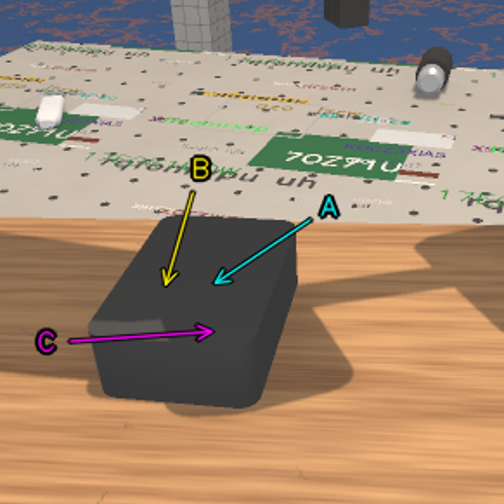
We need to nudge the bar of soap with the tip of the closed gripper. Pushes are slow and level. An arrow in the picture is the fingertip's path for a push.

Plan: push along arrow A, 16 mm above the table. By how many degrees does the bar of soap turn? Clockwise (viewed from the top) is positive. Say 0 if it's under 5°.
0
